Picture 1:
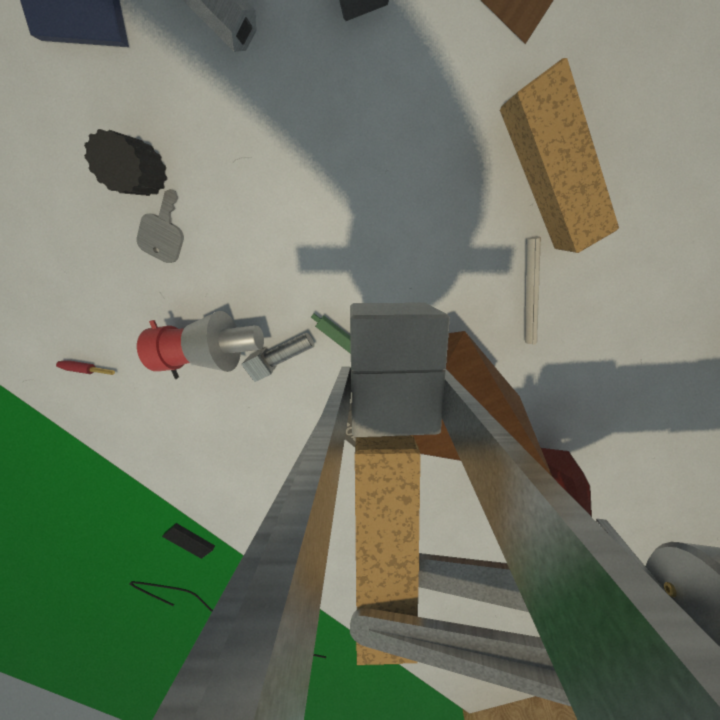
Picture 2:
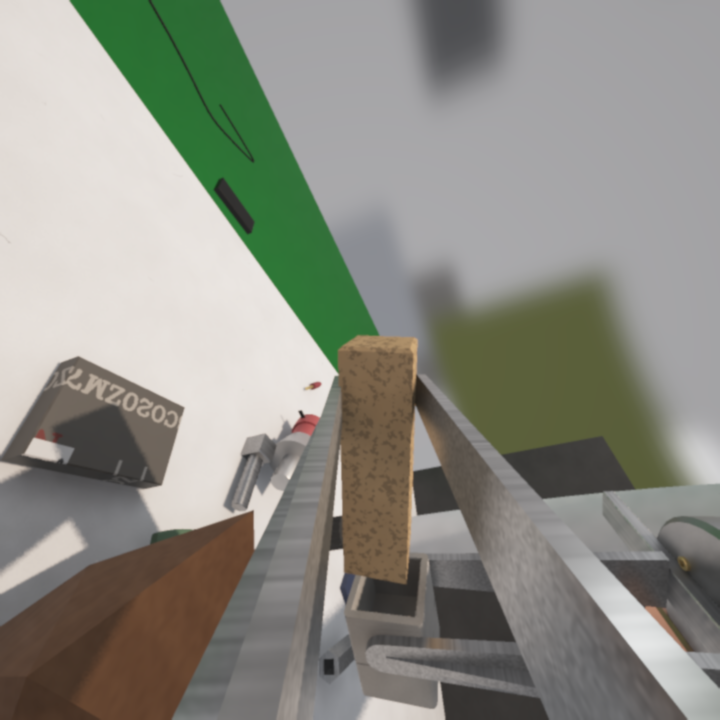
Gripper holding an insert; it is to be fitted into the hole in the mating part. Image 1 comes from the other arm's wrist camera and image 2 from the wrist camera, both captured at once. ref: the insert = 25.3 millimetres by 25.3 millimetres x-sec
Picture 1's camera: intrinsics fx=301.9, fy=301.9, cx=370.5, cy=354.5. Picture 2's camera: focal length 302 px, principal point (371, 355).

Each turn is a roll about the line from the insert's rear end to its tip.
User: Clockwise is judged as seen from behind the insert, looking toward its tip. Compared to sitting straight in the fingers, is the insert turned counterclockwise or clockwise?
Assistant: Clockwise
